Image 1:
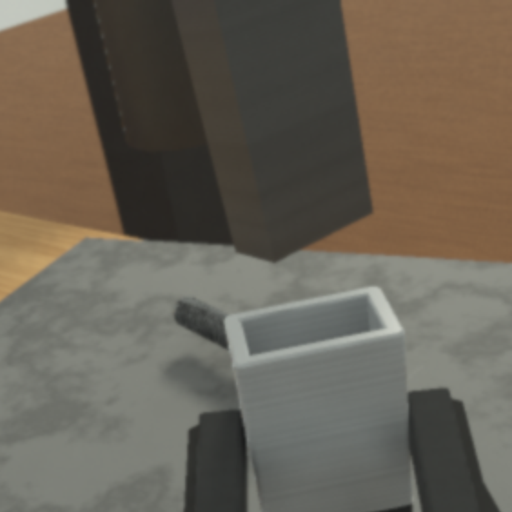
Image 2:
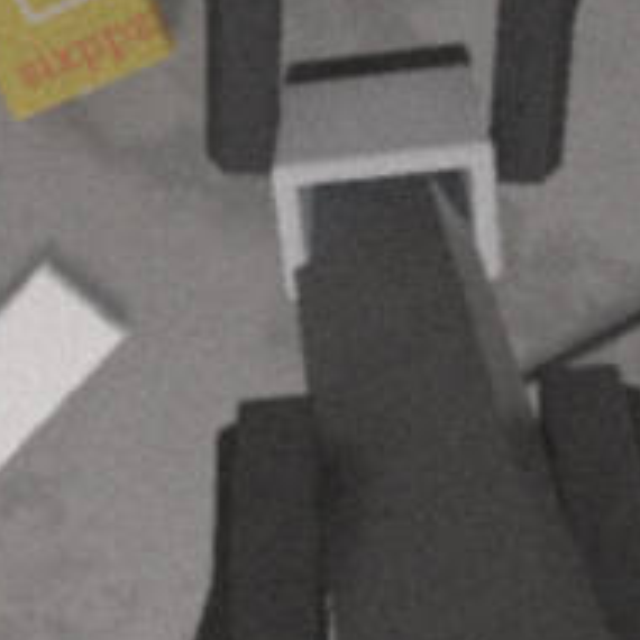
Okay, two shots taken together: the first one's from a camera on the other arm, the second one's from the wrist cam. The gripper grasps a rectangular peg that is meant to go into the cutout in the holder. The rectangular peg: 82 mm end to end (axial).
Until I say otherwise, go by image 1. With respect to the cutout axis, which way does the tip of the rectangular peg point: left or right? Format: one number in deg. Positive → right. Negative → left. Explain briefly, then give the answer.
Tip at (304, 232)
20 mm back along its center line: (270, 66)
If it were straight, that would be at (284, 65)
The difference has a component of 13.7 px left
At about 8.73 px/mm, that's 13.7 / 8.73 = 1.6 mm
Its rear end leans asin(1.6 / 20) = 5° that way, so its tip points right
Answer: 5
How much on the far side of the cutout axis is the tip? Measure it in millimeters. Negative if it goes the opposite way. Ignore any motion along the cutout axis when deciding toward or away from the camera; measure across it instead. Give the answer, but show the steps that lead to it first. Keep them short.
Image 1: tip at (304, 232), cutout at (310, 323)
Image 2: tip at (383, 253), cutout at (388, 223)
Let g be the gap along the axis, d the offset away from image 1's camera, and s the offset to the right in image 1
s ≈ 0.8 mm
In image 1 it looks 11.5 mm out along the axis: 0.88 g + 0.47 d = 11.5
In image 2 it looks 2.9 mm out along the axis: 0.35 g + 0.93 d - 0.08 s = 2.9
Solving: g = 14.2 mm, d = -2.2 mm
Answer: -2.2
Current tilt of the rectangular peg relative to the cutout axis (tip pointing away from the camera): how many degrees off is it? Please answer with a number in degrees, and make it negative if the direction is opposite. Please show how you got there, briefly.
If it were straight, the rectangular peg would be seen about 68° from end-on
It's seen about 71° from end-on
Its rear end leans 71 - 68 = 3° farther from the camera, so its tip points closer to the camera
Answer: -3
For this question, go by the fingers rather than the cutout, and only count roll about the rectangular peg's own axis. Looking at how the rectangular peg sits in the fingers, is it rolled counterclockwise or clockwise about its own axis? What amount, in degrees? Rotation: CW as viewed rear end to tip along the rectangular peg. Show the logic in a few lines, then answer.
Across its tip, its midline runs from (254, 257) to (352, 209)
Square in the fingers, that would run from (242, 249) to (366, 215)
So it's rolled about 30° counterclockwise
Answer: Counterclockwise, 30°
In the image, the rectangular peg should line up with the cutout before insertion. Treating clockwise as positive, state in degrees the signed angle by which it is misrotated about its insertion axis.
-30°
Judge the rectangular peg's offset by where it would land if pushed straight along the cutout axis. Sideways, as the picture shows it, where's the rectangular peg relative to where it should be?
Too far right
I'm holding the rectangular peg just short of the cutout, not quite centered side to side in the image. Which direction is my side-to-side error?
Rightward.
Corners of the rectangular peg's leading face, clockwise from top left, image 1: (235, 252), (331, 205), (373, 212), (274, 263)
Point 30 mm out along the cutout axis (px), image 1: (281, 99)
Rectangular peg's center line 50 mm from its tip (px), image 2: (446, 537)
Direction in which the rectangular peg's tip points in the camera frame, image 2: [-0.05, -0.59, 0.81]
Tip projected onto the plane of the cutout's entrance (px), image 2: (381, 205)
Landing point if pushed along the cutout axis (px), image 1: (316, 329)
